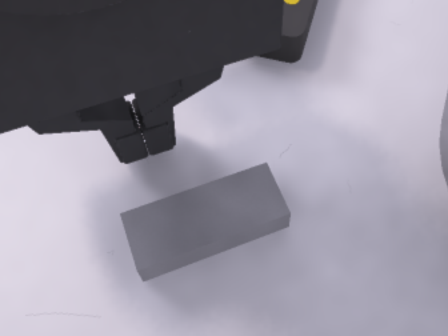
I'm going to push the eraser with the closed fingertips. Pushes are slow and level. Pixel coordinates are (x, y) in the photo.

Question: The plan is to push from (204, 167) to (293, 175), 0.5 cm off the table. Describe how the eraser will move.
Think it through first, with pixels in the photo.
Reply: In the photo, it goes mostly right.
The center of mass is at (206, 220).
The push's line passes above the center of mass.
Pushing right, above the center of mass, turns it clockwise.
Answer: It slides, and turns clockwise by about 15° (seen from above).
